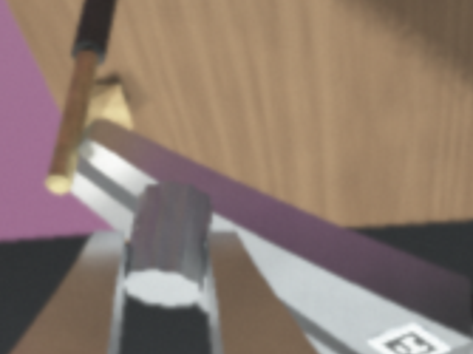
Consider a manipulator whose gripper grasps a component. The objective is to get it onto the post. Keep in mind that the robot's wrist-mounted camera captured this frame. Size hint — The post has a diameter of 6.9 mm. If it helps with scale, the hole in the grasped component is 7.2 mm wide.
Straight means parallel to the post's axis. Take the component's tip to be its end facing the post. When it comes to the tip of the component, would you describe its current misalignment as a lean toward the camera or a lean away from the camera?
Toward
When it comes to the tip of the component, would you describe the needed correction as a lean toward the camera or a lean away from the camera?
Away
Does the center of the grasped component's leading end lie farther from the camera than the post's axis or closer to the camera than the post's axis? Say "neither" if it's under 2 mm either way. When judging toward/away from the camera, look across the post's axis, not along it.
Closer
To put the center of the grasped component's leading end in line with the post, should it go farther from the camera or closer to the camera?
Farther
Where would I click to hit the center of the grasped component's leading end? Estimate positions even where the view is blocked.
(175, 201)
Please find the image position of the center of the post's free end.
(58, 187)
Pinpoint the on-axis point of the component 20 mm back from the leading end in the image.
(163, 275)
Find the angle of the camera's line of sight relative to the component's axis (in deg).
59°
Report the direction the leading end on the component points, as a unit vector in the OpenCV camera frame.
[0.15, -0.86, 0.48]
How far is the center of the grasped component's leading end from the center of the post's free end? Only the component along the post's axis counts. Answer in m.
0.0068 m
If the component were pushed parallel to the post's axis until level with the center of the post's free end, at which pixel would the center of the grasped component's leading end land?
(178, 179)
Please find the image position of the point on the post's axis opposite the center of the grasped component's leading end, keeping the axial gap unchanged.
(53, 209)
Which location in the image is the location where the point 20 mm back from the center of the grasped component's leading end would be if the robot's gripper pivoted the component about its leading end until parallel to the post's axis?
(167, 271)
